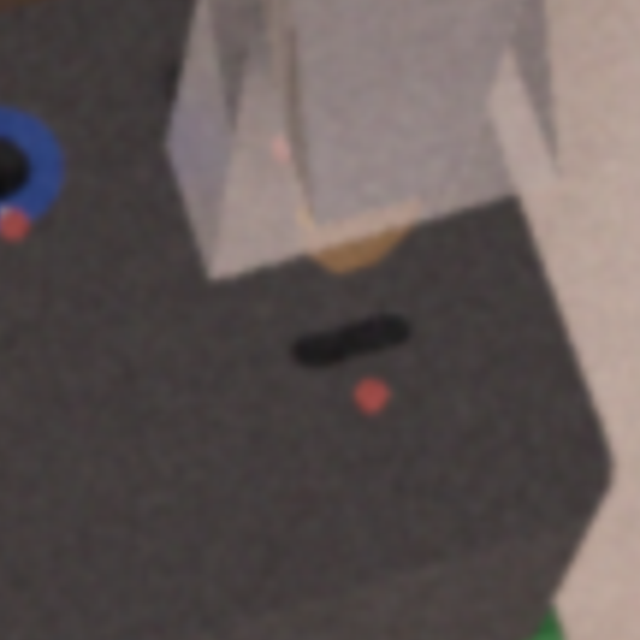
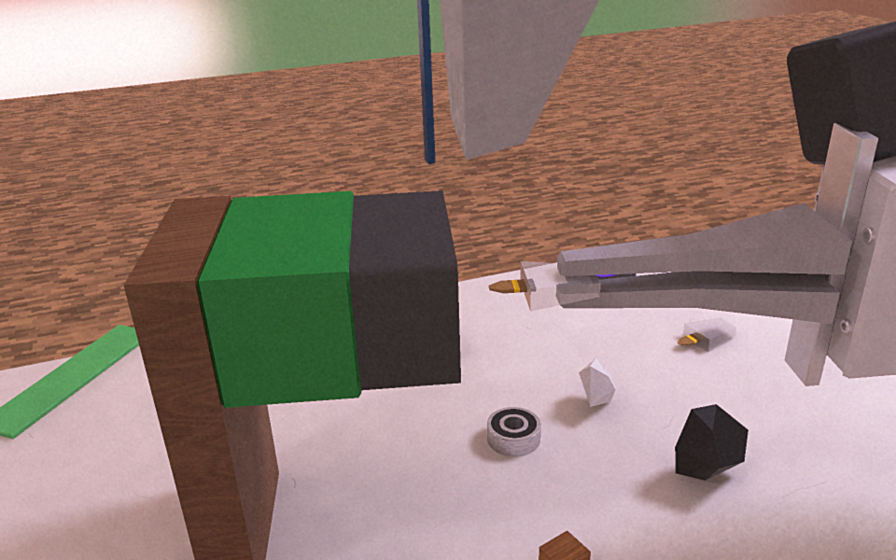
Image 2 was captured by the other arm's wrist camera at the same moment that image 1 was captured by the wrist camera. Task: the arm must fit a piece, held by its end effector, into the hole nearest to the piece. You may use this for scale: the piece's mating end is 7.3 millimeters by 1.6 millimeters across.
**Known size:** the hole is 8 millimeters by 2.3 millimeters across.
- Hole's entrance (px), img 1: (351, 338)
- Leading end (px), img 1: (356, 262)
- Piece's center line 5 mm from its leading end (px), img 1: (358, 224)
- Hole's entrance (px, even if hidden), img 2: (455, 289)
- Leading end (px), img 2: (489, 287)
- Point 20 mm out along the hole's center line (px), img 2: (515, 285)
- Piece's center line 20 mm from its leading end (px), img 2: (548, 284)
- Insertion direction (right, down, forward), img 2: [-1.00, 0.07, -0.06]
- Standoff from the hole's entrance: 11.3 mm
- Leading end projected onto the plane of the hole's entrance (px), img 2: (455, 290)
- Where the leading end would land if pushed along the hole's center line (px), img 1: (350, 337)

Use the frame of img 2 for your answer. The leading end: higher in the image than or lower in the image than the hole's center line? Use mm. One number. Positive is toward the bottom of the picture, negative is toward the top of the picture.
+0.1

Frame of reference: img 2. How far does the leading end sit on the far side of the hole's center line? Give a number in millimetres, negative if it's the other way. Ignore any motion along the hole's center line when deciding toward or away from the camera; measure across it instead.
+0.1
